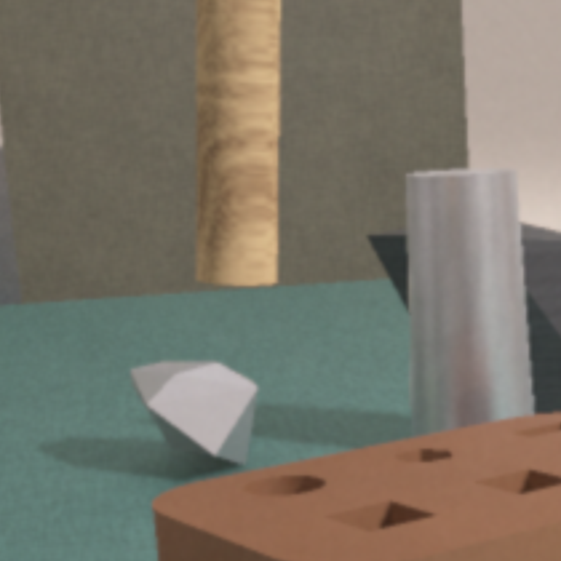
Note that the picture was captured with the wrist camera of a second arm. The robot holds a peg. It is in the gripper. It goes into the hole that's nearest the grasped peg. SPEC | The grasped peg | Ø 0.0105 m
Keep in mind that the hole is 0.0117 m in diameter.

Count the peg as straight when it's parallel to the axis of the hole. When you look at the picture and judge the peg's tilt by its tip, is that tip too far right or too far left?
The tip is too far left.

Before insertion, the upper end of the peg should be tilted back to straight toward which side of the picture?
Left

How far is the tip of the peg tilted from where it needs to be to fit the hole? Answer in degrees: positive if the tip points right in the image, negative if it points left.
-5°

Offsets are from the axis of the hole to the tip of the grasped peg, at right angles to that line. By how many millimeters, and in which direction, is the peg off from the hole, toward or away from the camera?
6.6 mm toward the camera

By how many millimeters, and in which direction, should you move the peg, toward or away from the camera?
6.6 mm away from the camera

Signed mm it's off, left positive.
4.3 mm

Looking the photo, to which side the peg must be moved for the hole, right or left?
Right
